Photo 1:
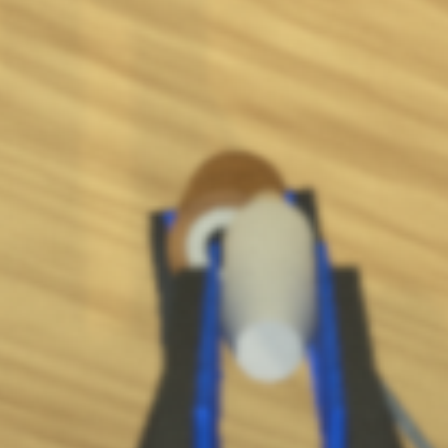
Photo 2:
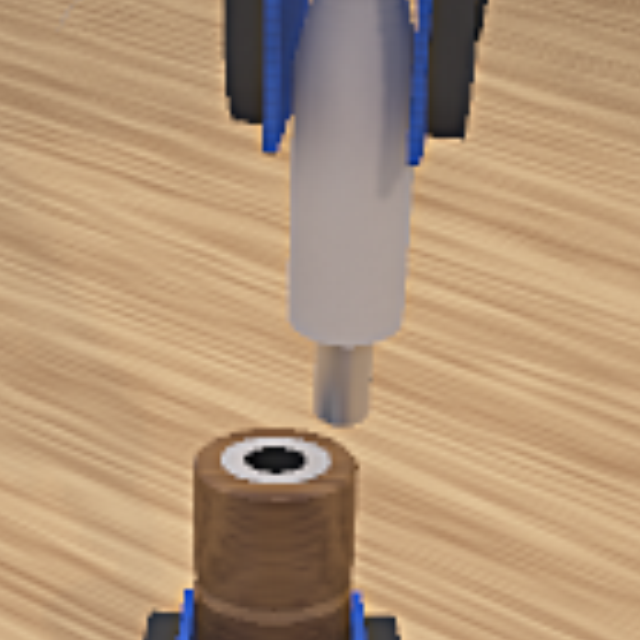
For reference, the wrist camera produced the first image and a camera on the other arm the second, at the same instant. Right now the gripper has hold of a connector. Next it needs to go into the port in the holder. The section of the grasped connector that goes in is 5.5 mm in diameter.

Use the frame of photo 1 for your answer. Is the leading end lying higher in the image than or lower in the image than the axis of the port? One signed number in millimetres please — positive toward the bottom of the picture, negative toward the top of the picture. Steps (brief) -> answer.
Leading end at (268, 209), port at (226, 247)
Gap along the axis ≈ 2.5 mm
Pushed straight in, it lands at (268, 205)
Its miss has a component of 42.0 px toward the top of the picture
Scale that way ≈ 7.56 px/mm
Offset = 42.0 / 7.56 = 5.6 mm
Answer: -5.6
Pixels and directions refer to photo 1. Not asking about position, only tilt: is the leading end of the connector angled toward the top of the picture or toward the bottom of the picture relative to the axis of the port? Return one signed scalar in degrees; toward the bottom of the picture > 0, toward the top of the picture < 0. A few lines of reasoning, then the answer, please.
Leading end at (268, 209)
30 mm back along its center line: (268, 305)
If it were straight, that would be at (262, 261)
The difference has a component of 45.0 px toward the bottom of the picture
At about 8.86 px/mm, that's 45.0 / 8.86 = 5.1 mm
Its rear end leans asin(5.1 / 30) = 10° that way, so its leading end points toward the top of the picture
Answer: -10
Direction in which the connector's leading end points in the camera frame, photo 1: [0.00, -0.41, 0.91]
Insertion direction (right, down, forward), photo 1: [0.03, -0.25, 0.97]
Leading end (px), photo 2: (341, 417)
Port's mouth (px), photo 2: (275, 460)
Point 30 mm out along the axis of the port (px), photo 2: (281, 139)
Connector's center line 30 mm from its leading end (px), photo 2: (354, 117)
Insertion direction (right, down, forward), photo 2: [-0.01, 0.85, 0.53]
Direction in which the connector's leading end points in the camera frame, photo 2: [0.00, 0.75, 0.66]
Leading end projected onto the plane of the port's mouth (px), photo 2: (340, 440)
